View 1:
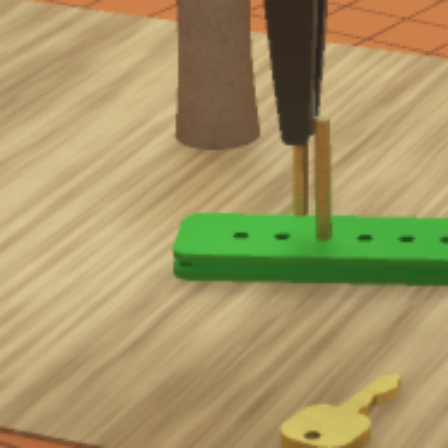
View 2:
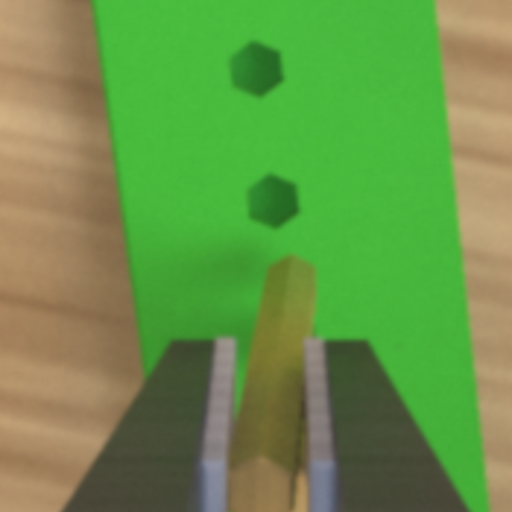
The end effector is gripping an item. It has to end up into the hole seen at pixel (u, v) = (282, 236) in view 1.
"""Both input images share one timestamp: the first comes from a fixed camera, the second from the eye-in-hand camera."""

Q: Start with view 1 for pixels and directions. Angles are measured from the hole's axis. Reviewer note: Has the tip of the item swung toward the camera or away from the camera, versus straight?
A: The tip has swung 3° away from the camera.
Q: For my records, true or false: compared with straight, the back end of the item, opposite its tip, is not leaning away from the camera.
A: True
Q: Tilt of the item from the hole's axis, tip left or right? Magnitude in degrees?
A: left, 1°
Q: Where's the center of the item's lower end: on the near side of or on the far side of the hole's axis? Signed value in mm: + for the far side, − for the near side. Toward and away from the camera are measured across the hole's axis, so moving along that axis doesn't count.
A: 0.4
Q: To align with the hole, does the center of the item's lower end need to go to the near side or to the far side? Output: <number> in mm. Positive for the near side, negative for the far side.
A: 0.4
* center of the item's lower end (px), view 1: [300, 213]
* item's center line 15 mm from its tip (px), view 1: [300, 162]
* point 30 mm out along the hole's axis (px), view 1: [279, 131]
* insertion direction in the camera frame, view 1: [-0.02, 0.92, 0.39]
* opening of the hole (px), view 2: [272, 201]
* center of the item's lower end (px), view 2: [291, 279]
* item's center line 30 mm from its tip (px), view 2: [269, 429]
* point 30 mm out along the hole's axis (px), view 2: [271, 310]
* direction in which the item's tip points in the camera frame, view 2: [0.05, -0.18, 0.98]
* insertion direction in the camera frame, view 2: [0.00, -0.16, 0.99]
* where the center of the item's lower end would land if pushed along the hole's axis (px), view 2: [291, 257]
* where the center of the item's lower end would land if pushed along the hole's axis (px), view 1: [301, 235]
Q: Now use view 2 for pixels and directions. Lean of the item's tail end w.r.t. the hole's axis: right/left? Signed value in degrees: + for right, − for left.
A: -3
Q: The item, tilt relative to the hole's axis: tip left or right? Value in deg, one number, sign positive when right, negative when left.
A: 3
